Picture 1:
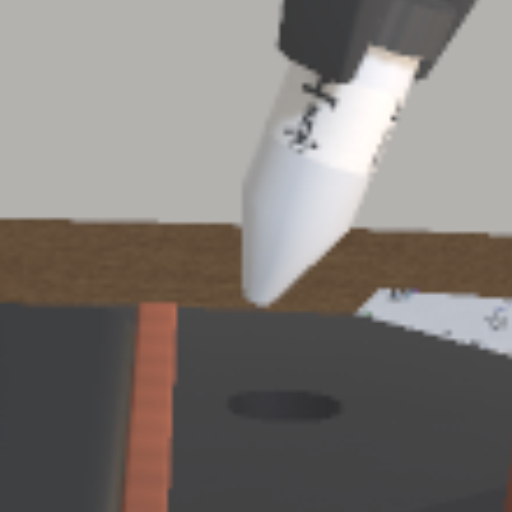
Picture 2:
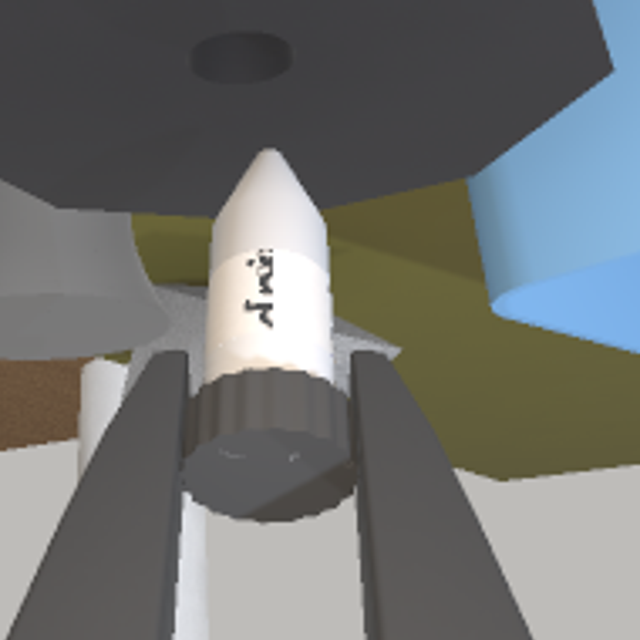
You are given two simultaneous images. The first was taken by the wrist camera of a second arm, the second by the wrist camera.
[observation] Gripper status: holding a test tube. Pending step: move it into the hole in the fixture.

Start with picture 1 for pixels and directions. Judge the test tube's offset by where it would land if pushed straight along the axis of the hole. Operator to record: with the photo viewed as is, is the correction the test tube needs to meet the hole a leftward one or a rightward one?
Rightward
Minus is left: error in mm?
-4.2 mm
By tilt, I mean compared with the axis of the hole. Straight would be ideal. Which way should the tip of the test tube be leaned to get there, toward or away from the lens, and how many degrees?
Toward the lens, 7°
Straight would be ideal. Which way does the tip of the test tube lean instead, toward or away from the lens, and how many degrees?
Away from the lens, 7°
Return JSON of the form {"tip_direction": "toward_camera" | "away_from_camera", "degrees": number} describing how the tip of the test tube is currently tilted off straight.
{"tip_direction": "away_from_camera", "degrees": 7}
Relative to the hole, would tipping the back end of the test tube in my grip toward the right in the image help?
No
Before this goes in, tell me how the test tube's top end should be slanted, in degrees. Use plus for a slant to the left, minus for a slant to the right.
+21°
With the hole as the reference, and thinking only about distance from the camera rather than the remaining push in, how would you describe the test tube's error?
Closer to the camera than the target
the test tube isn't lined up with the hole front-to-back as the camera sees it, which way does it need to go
back, away from the camera
